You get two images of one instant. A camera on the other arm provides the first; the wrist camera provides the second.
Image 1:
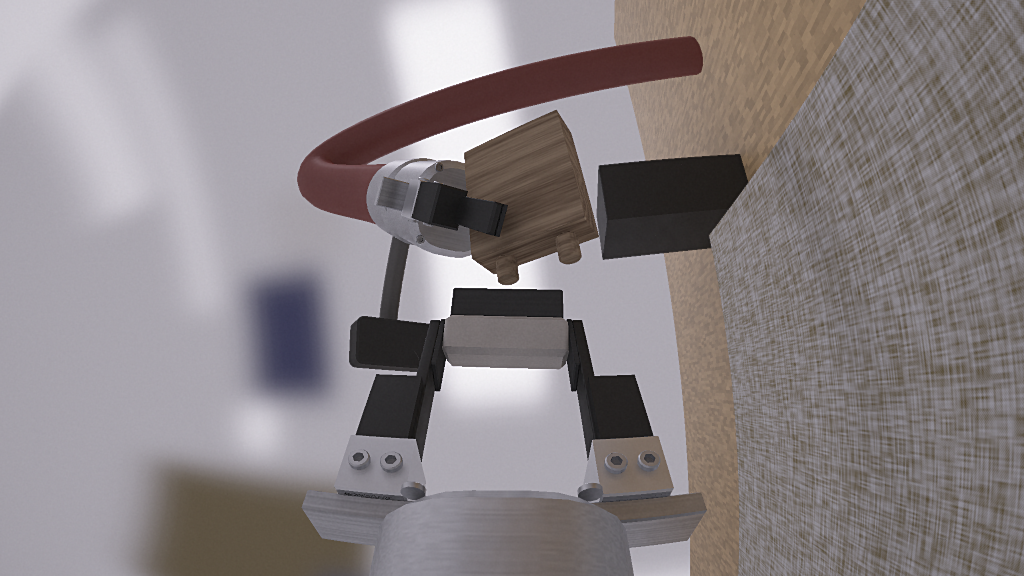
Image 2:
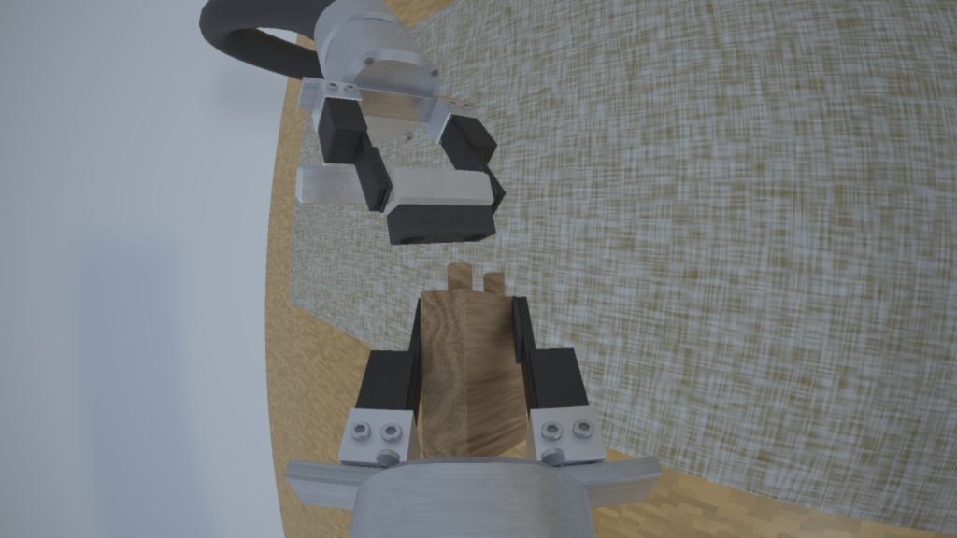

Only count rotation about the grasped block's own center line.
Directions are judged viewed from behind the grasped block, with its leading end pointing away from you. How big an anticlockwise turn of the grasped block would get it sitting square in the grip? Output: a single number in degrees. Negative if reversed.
-29

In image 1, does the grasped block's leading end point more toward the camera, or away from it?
Toward
